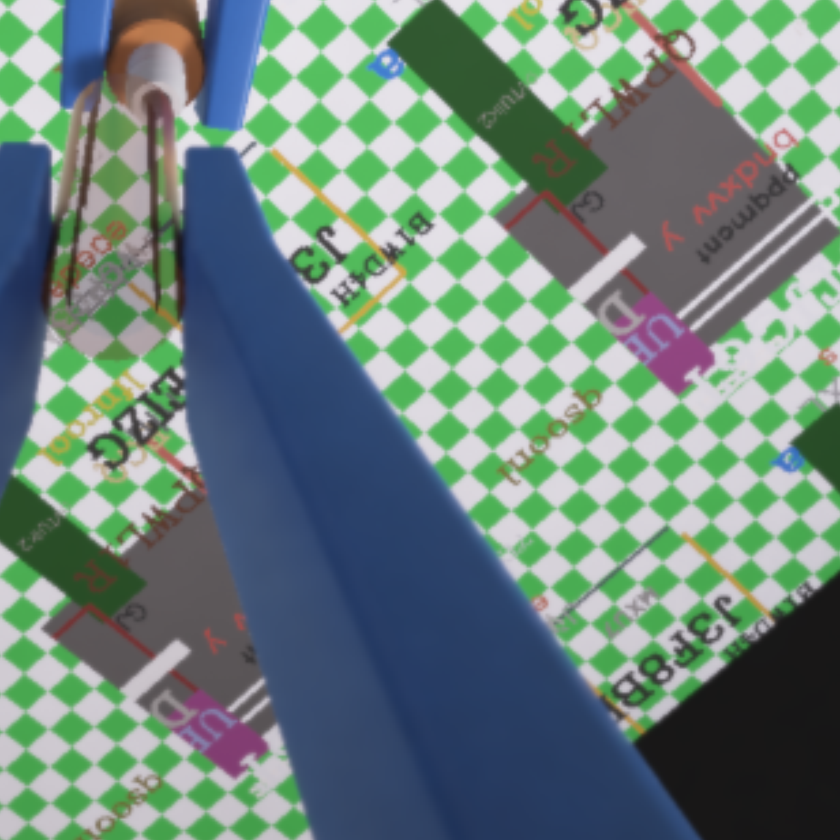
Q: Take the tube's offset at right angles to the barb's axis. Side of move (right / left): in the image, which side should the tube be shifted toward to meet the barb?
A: Right
